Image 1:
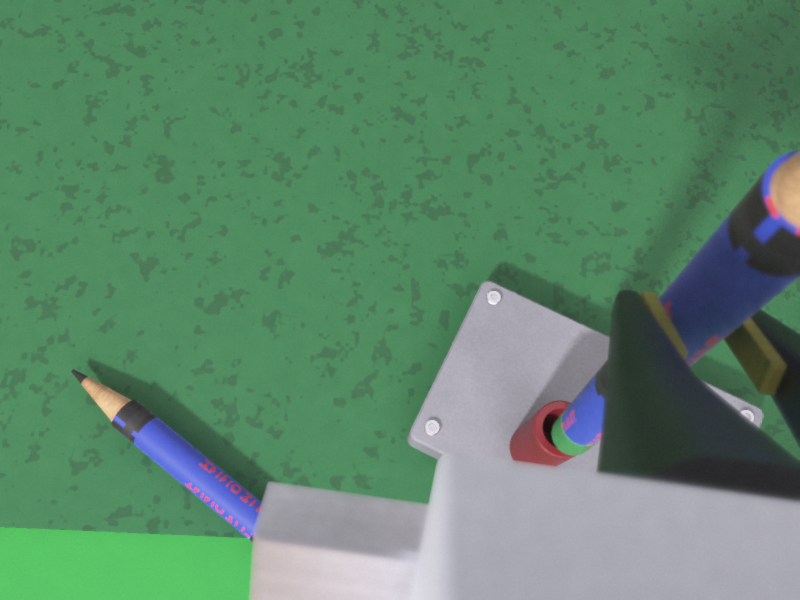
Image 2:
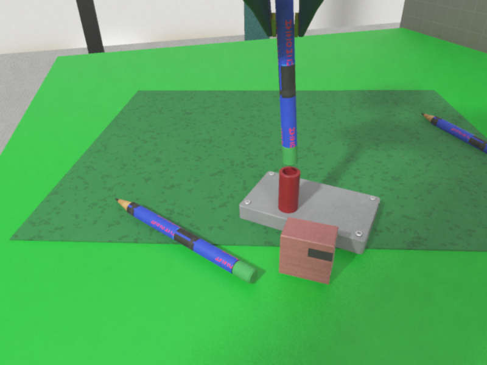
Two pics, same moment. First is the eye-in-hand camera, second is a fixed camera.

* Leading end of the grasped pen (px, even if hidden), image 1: (571, 435)
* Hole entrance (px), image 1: (562, 428)
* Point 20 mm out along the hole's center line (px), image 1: (585, 413)
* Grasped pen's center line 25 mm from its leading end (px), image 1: (594, 413)
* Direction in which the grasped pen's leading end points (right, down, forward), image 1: [0.02, 0.36, 0.93]
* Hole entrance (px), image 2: (289, 171)
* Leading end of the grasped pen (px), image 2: (290, 163)
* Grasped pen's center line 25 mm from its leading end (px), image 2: (289, 130)
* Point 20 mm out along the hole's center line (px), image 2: (291, 146)
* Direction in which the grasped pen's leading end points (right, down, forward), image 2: [0.10, 0.85, 0.52]
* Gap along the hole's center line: 9 mm
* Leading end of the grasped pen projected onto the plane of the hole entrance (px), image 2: (289, 173)
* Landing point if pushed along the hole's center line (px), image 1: (562, 441)
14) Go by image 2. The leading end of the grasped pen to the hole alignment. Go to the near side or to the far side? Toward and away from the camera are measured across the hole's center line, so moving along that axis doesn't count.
Far side
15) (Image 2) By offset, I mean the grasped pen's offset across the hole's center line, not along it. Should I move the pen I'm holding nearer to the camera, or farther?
I should move it farther.
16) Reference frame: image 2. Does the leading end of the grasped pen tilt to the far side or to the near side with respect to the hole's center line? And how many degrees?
Near side, 1°
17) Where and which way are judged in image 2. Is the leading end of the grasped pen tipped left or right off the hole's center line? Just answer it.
Right
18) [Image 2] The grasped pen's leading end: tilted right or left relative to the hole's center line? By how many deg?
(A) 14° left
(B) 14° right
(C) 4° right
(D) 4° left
C
